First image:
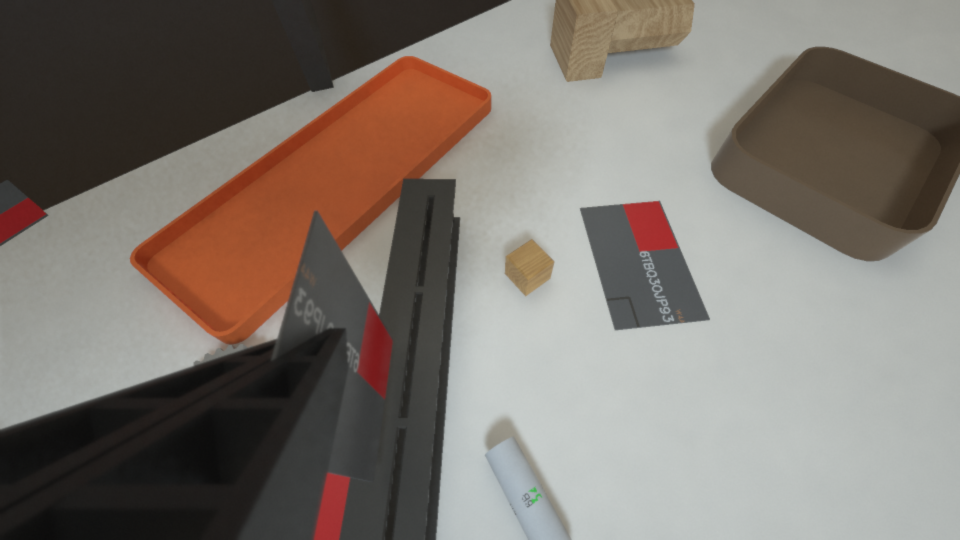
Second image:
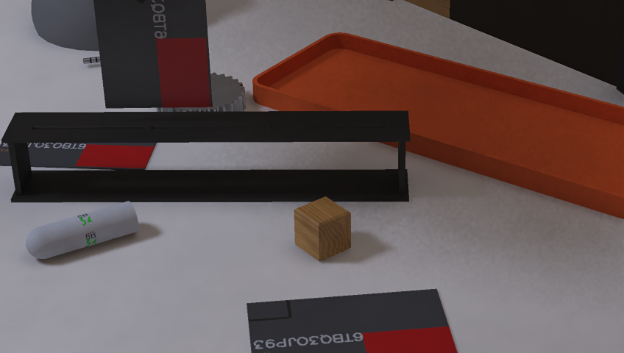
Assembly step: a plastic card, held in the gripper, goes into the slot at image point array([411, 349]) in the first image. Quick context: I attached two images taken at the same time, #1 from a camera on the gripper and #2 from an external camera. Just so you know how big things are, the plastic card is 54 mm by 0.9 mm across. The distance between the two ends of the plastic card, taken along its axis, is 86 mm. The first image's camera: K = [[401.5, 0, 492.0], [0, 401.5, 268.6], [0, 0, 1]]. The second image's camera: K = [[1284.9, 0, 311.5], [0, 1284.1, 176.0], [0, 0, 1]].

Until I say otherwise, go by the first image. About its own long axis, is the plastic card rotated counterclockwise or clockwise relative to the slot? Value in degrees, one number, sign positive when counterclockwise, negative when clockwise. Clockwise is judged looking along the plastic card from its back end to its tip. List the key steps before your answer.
Across its tip, its midline runs from (373, 477) to (391, 341)
Matched to the slot, that would run from (372, 477) to (392, 341)
So it's rolled about 1° counterclockwise
Answer: 1
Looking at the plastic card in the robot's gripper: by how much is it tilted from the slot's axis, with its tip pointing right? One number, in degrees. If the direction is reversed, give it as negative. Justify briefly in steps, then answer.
Tip at (383, 404)
50 mm back along its center line: (342, 365)
If it were straight, that would be at (342, 365)
The difference has a component of 0.0 px right
At about 3.51 px/mm, that's 0.0 / 3.51 = 0.0 mm
Its back end leans asin(0.0 / 50) = 0° that way
Answer: 0
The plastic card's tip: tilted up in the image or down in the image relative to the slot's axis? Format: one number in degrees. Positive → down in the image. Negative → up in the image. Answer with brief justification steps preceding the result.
Tip at (383, 404)
50 mm back along its center line: (342, 365)
If it were straight, that would be at (342, 365)
The difference has a component of 0.0 px down in the image
At about 3.52 px/mm, that's 0.0 / 3.52 = 0.0 mm
Its back end leans asin(0.0 / 50) = 0° that way
Answer: 0
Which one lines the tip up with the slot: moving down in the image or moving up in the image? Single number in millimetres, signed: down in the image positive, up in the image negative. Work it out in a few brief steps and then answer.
Tip at (383, 404), slot at (411, 349)
Gap along the axis ≈ 7.6 mm
Pushed straight in, it lands at (387, 408)
Its miss has a component of 58.8 px down in the image
Scale that way ≈ 2.37 px/mm
Offset = 58.8 / 2.37 = 24.8 mm
Answer: -24.8
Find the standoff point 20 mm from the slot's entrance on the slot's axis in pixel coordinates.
(402, 332)
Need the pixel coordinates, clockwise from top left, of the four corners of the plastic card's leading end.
(390, 341), (392, 341), (374, 477), (372, 477)
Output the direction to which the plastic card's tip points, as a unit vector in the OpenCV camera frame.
[0.00, 0.51, 0.86]
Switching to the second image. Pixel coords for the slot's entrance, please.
(207, 126)
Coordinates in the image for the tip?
(159, 107)
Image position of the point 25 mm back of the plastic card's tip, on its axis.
(155, 62)
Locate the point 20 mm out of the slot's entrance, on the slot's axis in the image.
(205, 91)
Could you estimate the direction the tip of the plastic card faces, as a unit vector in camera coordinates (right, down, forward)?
[0.02, 0.87, 0.50]
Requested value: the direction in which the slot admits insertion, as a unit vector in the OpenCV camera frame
[0.02, 0.87, 0.50]
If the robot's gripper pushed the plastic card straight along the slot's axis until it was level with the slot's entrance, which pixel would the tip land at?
(160, 120)
